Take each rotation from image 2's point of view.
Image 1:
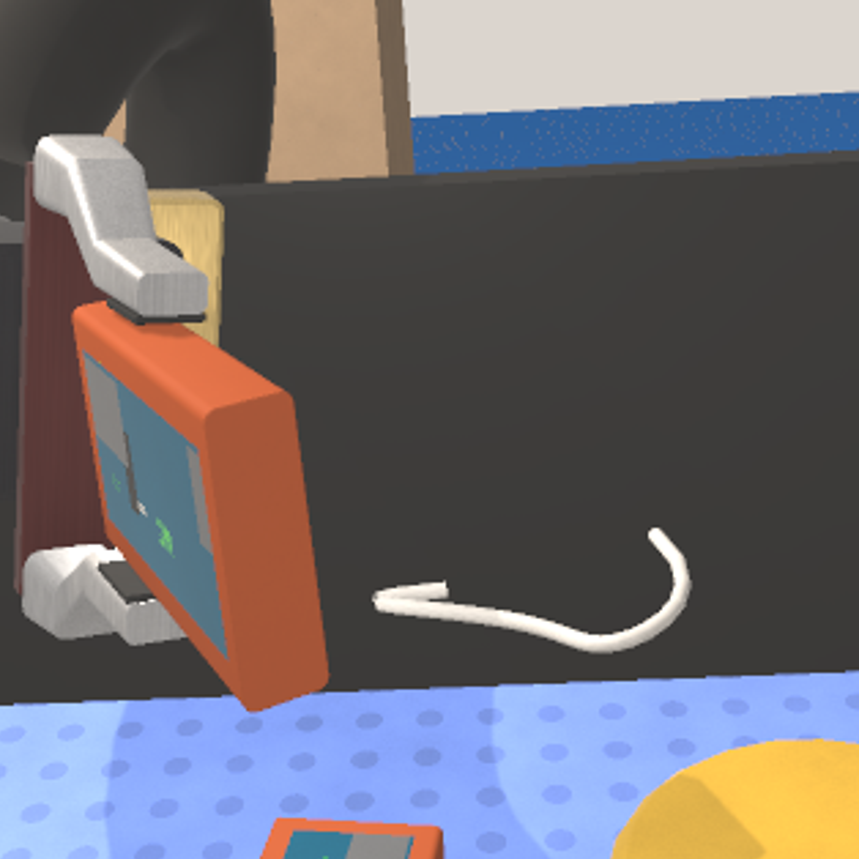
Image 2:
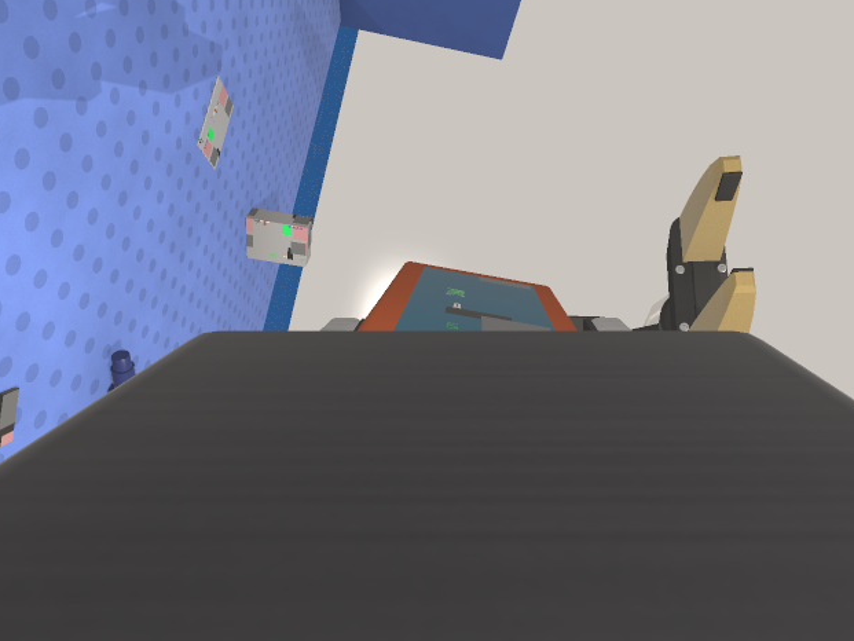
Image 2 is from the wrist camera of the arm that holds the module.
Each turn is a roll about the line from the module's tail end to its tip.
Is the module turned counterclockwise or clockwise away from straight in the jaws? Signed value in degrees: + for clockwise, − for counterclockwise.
10.4
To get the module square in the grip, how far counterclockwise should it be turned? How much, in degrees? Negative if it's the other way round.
10.4
